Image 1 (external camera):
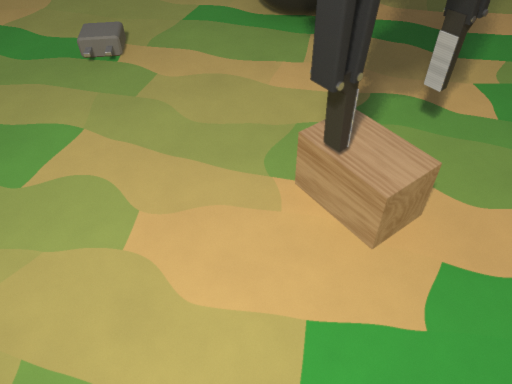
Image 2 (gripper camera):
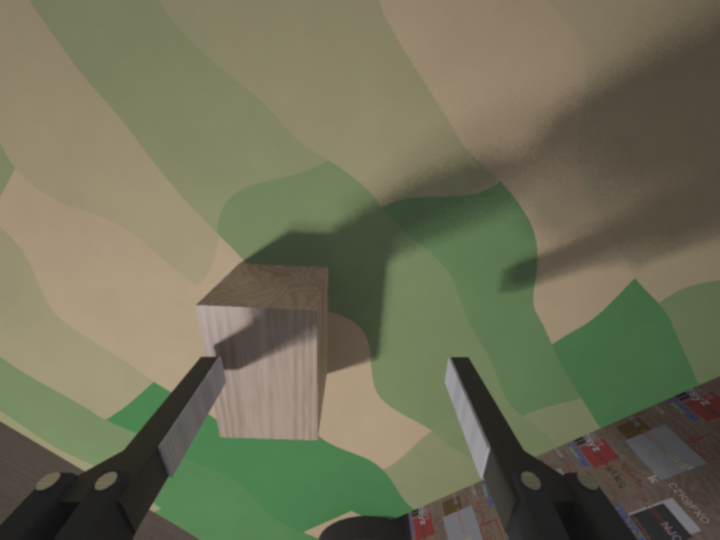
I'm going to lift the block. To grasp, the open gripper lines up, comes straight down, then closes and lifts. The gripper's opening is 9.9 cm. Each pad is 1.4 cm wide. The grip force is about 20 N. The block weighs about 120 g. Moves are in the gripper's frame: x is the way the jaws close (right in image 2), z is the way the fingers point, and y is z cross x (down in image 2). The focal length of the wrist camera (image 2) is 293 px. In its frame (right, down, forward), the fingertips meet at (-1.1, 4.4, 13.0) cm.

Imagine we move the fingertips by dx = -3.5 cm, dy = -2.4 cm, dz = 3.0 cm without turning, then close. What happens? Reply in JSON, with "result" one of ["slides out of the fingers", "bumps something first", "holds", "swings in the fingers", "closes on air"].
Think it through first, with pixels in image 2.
Open fingertips: (171, 290) and (367, 290)
Their height above the table: 2.5 cm
Way in: clear.
The fingers overlap it by 2.4 cm from their tips.
Width at the pads: 5.0 cm
Once gripped, the pads press on it head-on.
Weight: about 120 g
Center of mass: (276, 347), 3.7 cm horizontally from the middle of where it's gripped
The pads can hold that.
Answer: {"result": "holds"}
